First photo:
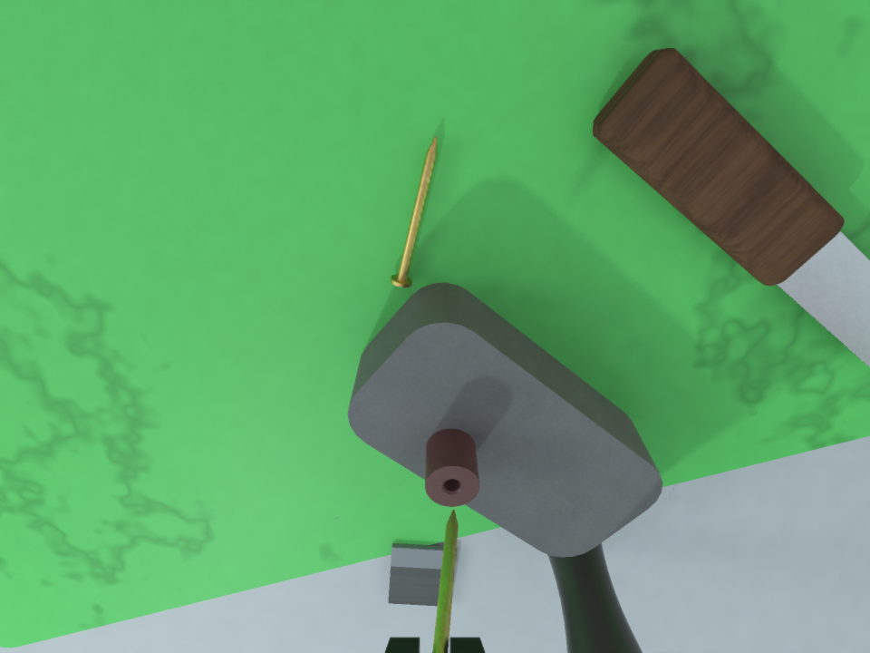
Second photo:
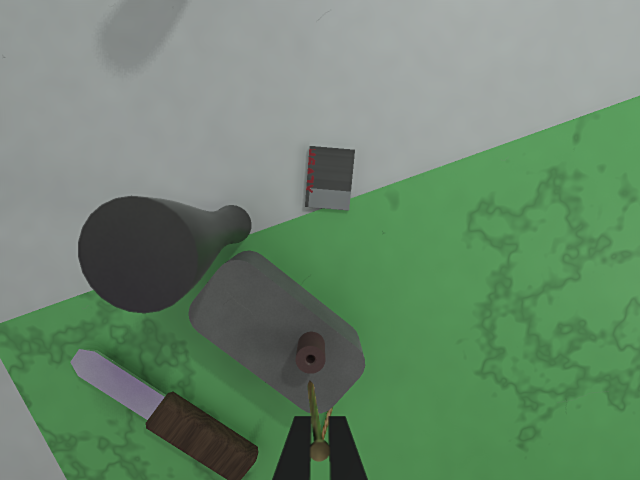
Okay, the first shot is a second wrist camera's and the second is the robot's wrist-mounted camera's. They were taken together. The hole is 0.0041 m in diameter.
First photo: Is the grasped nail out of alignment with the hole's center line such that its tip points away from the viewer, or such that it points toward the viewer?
toward
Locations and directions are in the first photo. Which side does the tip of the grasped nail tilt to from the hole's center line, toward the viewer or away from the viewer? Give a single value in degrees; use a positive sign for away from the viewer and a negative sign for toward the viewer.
-4
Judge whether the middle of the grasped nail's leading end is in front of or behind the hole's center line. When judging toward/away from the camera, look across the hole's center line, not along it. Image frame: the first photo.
in front
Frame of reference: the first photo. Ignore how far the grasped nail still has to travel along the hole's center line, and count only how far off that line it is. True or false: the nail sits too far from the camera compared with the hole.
False
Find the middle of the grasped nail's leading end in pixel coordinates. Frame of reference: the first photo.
[453, 510]
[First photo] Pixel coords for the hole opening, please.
[452, 486]
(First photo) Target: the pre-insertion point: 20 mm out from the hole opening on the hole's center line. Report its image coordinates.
[455, 555]
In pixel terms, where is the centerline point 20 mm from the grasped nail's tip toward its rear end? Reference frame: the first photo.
[445, 593]
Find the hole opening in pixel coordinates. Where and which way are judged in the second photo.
[310, 359]
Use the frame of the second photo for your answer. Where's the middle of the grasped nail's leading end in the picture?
[309, 380]
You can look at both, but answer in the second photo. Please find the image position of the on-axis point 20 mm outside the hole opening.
[308, 387]
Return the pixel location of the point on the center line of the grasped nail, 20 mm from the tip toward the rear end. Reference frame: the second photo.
[314, 410]
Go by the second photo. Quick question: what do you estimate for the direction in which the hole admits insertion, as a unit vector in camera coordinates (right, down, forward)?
[0.00, -0.15, 0.99]
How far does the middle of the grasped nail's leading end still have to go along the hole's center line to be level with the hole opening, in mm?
10.6 mm
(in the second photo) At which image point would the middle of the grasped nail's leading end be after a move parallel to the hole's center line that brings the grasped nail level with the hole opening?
[310, 366]
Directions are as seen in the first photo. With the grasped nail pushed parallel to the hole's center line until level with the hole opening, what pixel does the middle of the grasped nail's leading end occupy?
[452, 477]
